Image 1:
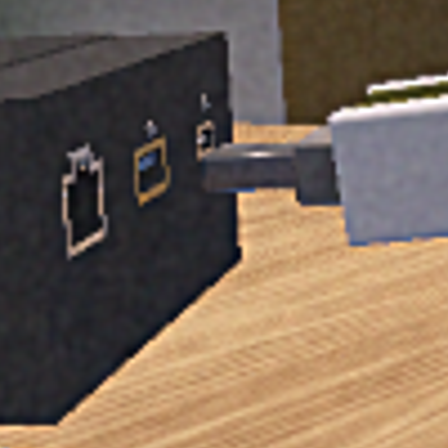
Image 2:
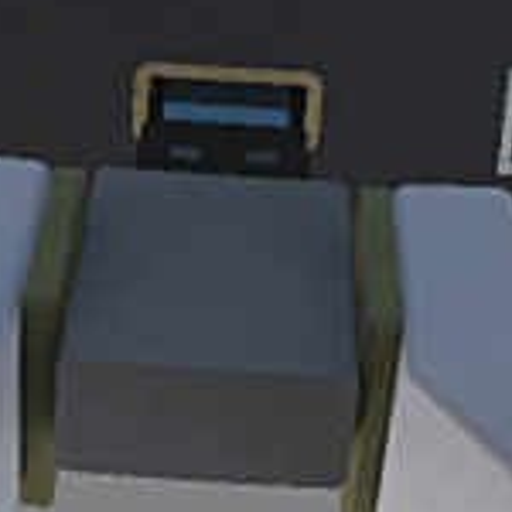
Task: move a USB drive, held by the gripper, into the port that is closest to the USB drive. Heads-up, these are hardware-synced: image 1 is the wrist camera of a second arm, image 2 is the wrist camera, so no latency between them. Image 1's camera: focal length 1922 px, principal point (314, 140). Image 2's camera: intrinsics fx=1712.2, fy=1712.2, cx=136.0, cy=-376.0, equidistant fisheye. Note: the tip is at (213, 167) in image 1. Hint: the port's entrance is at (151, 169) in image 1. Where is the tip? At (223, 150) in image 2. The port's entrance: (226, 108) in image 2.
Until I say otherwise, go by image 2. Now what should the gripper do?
It's lined up and straight, so slide it straight in.
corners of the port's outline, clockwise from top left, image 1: (137, 158), (162, 144), (165, 180), (139, 196)
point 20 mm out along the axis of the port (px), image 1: (306, 164)
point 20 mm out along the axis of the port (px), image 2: (218, 225)
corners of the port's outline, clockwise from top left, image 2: (148, 74), (308, 84), (304, 140), (145, 130)
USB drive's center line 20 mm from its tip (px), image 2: (214, 281)
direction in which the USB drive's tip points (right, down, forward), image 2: [0.08, -0.12, 0.99]
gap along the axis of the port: 8.1 mm
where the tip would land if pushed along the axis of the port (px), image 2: (226, 107)
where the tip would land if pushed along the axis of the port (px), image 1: (151, 170)
